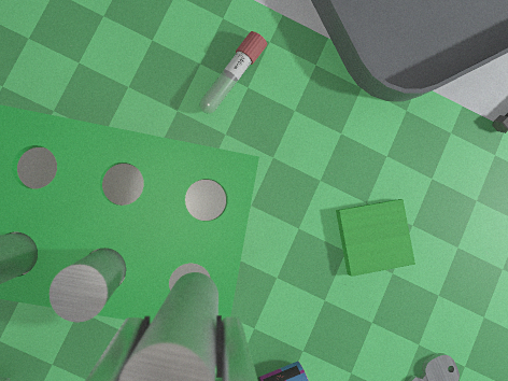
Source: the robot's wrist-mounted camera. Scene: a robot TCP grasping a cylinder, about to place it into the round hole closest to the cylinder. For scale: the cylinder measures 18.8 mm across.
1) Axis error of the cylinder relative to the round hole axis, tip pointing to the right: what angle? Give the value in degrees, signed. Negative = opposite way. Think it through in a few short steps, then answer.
Tip at [194, 296]
50 mm back along its center line: [183, 333]
If it were straight, that would be at [202, 332]
The difference has a component of 18.9 px to the left
At about 3.52 px/mm, that's 18.9 / 3.52 = 5.4 mm
Its tail end leans asin(5.4 / 50) = 6° that way, so its tip points to the right
Answer: 6

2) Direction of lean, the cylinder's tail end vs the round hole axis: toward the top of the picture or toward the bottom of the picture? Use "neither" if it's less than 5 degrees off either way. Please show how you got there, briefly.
Tip at [194, 296]
50 mm back along its center line: [183, 333]
If it were straight, that would be at [202, 332]
The difference has a component of 0.4 px toward the bottom of the picture
At about 3.6 px/mm, that's 0.4 / 3.6 = 0.1 mm
Its tail end leans asin(0.1 / 50) = 0° that way
Answer: neither

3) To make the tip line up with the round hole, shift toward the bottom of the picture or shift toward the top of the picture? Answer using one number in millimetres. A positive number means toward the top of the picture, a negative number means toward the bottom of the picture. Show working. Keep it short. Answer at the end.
Tip at [194, 296], round hole at [190, 285]
Gap along the axis ≈ 26.3 mm
Pushed straight in, it lands at [192, 284]
Its miss has a component of 0.8 px toward the top of the picture
Scale that way ≈ 2.22 px/mm
Offset = 0.8 / 2.22 = 0.4 mm
Answer: -0.4

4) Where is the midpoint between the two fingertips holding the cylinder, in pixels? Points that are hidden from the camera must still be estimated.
[183, 327]

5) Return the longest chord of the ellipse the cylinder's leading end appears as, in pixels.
48

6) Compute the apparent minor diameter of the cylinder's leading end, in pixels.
47

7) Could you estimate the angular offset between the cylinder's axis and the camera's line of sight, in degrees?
12

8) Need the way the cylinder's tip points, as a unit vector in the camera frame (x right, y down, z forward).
[0.01, 0.07, 1.00]
